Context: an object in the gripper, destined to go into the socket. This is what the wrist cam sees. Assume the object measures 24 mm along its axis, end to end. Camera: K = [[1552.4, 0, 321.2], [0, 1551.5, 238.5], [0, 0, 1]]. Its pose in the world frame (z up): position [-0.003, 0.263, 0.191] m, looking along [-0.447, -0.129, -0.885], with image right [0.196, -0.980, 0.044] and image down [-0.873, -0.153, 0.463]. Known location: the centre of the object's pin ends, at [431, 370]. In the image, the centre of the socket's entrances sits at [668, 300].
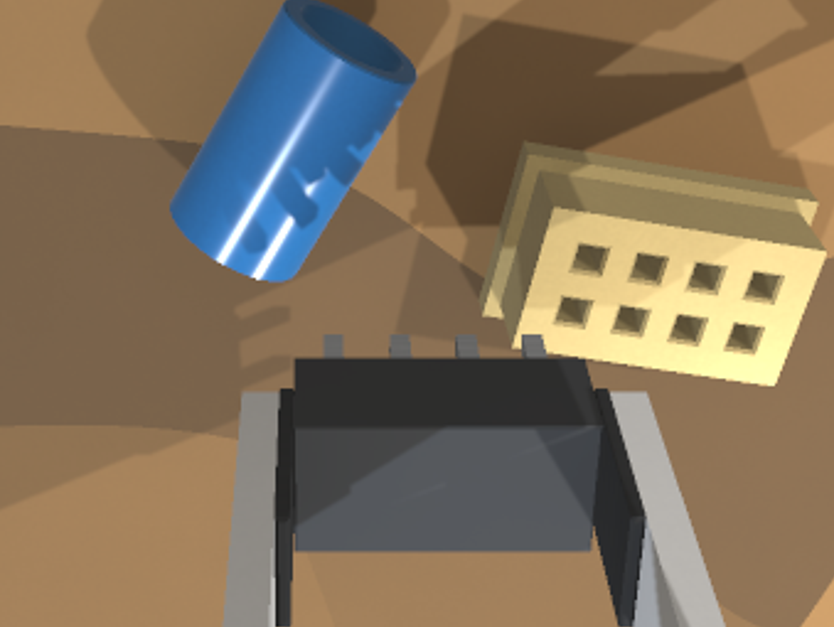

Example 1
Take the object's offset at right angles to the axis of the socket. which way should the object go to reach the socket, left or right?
right

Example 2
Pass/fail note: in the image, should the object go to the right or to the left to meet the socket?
To the right

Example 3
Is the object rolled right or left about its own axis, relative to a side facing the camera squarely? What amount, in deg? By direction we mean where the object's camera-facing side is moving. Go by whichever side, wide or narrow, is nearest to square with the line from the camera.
7° right

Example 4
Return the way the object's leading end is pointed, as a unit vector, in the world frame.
[0.01, -0.04, -1.00]

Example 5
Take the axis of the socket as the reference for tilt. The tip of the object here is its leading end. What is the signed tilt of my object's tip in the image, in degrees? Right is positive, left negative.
2°

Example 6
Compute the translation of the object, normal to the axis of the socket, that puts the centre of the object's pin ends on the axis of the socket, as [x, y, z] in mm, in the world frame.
[6.6, -32.4, 0.0]

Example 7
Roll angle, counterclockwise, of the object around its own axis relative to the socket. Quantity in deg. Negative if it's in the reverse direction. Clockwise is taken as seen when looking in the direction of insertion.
11

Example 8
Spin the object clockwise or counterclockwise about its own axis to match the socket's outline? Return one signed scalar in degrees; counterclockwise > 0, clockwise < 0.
-11

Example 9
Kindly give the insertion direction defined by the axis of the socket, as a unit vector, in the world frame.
[0.00, 0.00, -1.00]

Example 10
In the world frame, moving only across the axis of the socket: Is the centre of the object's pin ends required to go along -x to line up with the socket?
No

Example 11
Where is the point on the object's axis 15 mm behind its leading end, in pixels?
[439, 441]

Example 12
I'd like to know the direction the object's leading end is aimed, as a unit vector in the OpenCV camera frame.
[0.00, -0.46, 0.89]

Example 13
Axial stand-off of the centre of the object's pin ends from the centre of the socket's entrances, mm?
15.7 mm

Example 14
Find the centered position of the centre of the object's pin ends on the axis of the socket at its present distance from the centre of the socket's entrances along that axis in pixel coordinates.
[698, 363]

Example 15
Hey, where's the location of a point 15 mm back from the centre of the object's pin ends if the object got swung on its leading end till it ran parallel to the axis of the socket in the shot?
[445, 441]

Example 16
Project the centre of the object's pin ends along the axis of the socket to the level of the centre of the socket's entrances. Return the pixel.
[418, 306]
